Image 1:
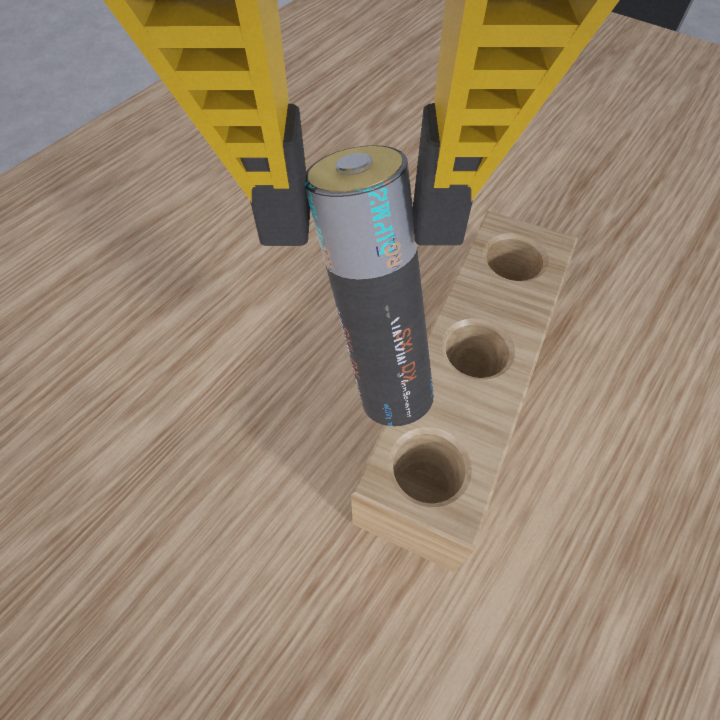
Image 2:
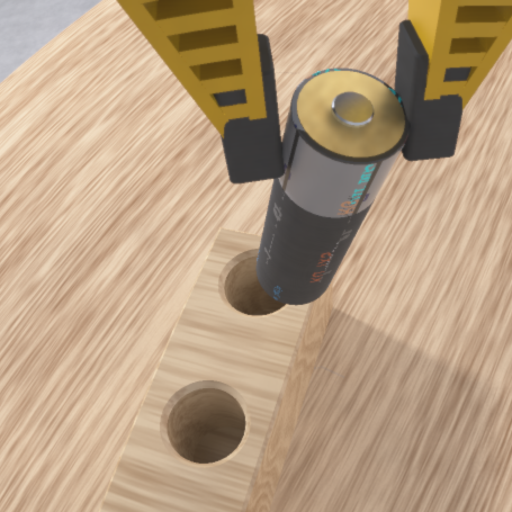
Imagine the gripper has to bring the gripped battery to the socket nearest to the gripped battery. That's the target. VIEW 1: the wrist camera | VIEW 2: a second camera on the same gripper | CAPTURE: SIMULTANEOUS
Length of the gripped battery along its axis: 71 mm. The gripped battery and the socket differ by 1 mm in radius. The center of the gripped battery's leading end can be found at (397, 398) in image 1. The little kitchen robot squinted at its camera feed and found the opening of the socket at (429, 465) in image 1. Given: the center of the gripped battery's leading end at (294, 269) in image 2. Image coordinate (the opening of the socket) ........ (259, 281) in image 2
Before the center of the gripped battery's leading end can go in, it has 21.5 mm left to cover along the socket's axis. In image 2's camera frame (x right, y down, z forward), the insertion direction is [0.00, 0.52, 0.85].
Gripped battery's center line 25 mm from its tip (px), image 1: (385, 335)
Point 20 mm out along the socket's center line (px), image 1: (437, 440)
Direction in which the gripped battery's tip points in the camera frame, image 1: [0.17, 0.70, 0.69]
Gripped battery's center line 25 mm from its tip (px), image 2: (308, 228)
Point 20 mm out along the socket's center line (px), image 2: (251, 243)
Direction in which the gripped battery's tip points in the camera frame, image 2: [-0.20, 0.33, 0.92]
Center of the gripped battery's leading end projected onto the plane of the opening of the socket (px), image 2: (298, 310)
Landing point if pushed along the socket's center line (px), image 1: (393, 429)

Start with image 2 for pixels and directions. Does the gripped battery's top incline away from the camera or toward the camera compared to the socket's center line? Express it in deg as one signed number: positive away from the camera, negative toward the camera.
-13.7

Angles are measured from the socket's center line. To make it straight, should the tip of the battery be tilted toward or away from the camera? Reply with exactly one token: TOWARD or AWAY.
TOWARD

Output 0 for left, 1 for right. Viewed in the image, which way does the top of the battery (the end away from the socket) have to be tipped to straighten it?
0

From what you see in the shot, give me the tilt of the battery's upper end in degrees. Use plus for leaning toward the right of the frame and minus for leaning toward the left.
9.6°

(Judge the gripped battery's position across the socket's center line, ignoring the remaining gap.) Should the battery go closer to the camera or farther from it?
Farther

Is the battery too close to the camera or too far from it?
Too close

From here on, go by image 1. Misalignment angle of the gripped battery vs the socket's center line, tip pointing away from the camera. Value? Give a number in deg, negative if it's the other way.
-10.8

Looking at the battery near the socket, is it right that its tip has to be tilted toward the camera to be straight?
No

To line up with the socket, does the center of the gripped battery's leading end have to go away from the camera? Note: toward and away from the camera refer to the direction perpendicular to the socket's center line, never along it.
No

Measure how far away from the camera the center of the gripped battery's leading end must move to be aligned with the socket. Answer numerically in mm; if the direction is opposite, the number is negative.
-9.5
